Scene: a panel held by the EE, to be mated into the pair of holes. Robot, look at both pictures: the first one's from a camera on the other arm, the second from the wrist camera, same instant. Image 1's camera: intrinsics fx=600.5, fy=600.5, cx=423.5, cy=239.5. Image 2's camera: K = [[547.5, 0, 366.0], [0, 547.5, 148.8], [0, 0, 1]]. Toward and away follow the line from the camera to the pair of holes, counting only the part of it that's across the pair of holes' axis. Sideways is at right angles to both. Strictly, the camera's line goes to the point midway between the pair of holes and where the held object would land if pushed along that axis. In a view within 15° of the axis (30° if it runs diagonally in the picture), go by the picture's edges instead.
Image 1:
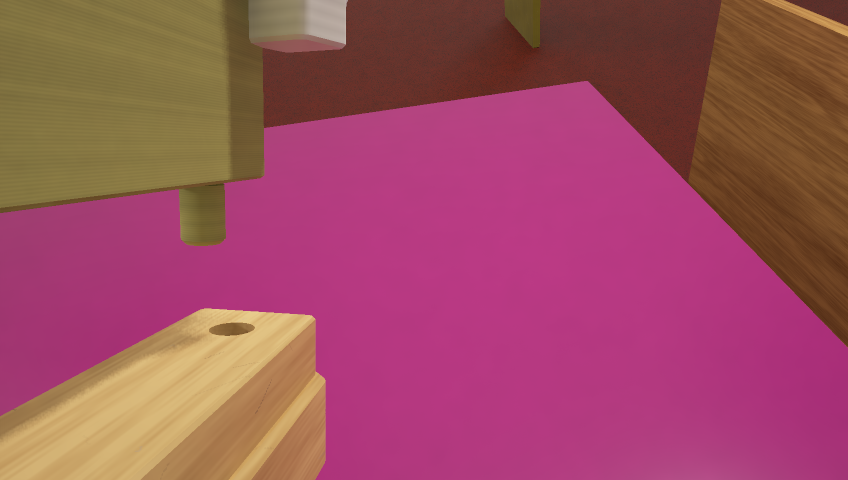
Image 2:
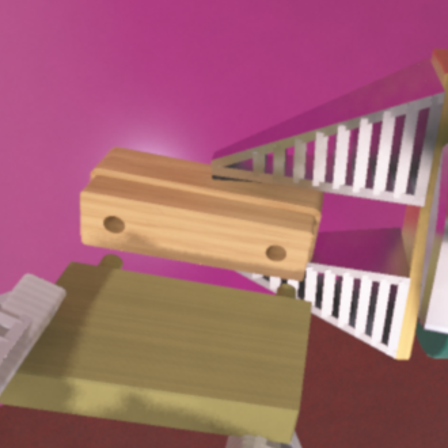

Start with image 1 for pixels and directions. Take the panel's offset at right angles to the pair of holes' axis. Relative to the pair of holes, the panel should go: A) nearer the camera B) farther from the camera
B
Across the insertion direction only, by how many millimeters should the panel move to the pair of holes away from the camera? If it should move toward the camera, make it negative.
+3 mm
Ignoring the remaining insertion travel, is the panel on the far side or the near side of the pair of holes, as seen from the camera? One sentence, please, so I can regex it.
It is on the near side.
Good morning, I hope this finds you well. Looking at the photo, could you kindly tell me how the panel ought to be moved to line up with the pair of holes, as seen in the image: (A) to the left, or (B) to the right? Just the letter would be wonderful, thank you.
B
